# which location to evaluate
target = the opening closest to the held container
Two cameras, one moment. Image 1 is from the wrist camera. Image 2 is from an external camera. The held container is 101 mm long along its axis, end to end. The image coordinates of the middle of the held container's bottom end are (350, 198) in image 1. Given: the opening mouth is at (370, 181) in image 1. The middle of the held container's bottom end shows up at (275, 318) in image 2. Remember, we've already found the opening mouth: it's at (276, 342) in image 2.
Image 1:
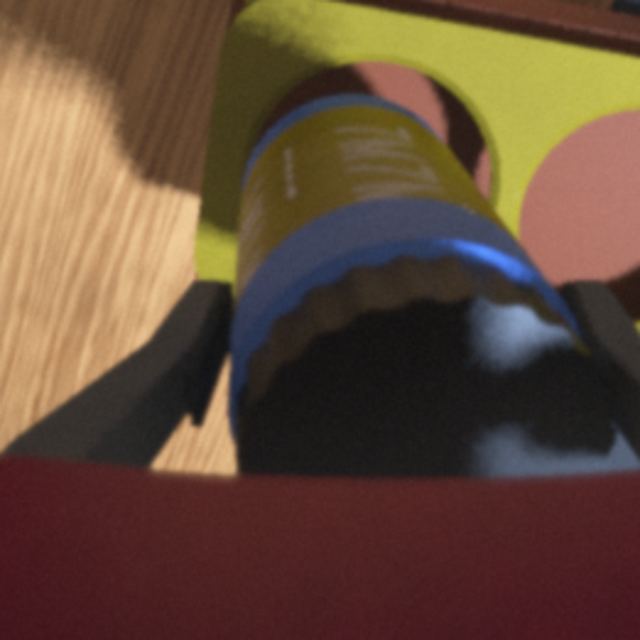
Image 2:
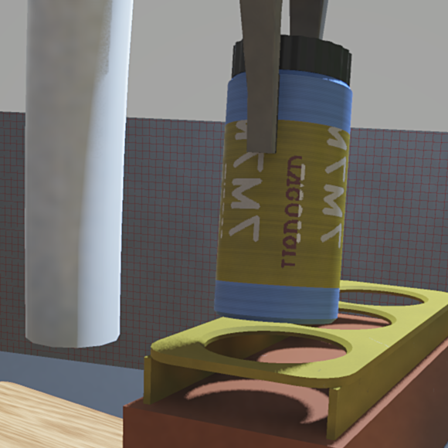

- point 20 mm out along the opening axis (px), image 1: (368, 211)
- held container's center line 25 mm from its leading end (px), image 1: (362, 238)
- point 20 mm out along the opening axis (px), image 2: (278, 292)
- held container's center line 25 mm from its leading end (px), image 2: (279, 253)
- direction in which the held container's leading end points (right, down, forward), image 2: [-0.07, 1.00, 0.04]
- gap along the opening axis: 10.5 mm
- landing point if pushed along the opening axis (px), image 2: (274, 345)
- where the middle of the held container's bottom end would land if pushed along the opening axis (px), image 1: (352, 183)
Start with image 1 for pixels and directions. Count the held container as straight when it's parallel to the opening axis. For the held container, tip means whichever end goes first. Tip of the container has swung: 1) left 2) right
1
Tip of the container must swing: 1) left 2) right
2
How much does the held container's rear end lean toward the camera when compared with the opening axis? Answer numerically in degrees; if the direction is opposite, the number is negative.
2
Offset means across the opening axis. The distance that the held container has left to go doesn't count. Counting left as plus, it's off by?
4.1 mm
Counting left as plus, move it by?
-4.1 mm
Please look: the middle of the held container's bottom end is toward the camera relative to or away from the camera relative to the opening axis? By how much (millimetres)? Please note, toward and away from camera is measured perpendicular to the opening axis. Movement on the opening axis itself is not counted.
away, 0.8 mm
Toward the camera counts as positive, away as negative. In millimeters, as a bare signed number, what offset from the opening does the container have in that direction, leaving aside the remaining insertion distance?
-0.8
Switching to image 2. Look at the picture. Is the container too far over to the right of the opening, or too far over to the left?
left
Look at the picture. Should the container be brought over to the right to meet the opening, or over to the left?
right
